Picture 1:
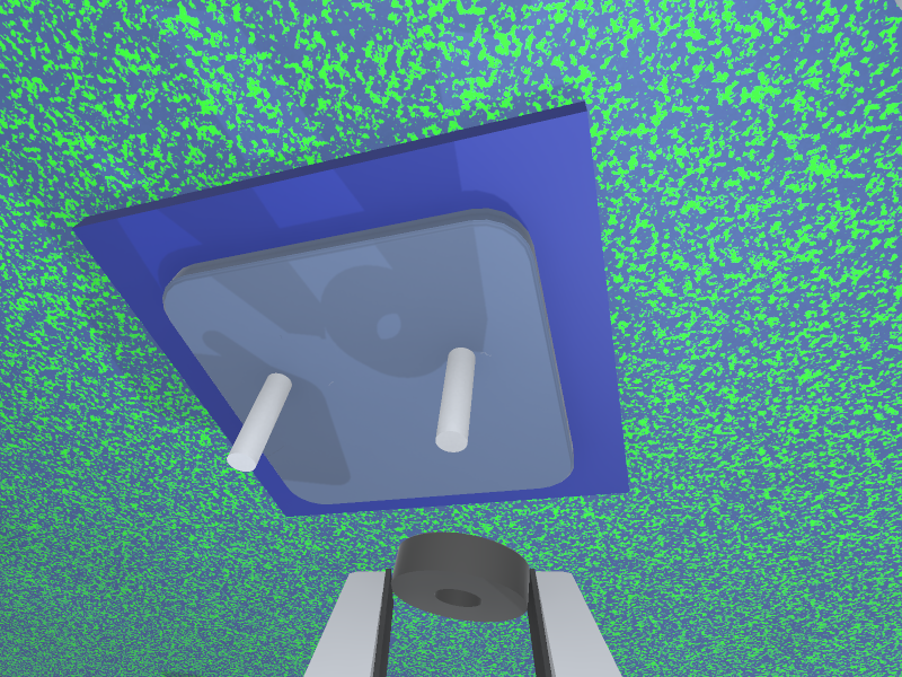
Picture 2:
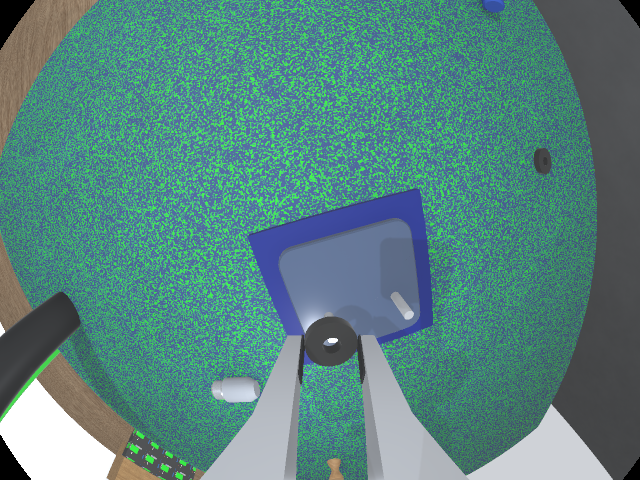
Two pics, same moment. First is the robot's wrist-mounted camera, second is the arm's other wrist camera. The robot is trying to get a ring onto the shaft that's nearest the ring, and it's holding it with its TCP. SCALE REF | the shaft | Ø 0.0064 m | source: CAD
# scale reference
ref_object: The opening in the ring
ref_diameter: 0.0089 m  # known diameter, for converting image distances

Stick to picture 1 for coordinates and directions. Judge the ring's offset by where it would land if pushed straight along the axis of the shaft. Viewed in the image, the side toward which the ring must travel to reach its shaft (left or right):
Left
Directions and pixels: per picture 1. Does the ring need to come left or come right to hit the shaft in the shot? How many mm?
Left, 4.6 mm
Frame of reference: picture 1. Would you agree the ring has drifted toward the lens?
No
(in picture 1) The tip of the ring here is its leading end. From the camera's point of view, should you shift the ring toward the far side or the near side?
The near side
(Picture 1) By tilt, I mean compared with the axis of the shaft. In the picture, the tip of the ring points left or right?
right
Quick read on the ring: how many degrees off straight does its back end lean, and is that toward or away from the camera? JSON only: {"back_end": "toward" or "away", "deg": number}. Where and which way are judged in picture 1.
{"back_end": "away", "deg": 8.2}
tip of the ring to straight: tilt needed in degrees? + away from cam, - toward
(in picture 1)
+8.2°
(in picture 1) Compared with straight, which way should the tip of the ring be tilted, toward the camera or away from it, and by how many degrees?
Away from the camera, 8.2°
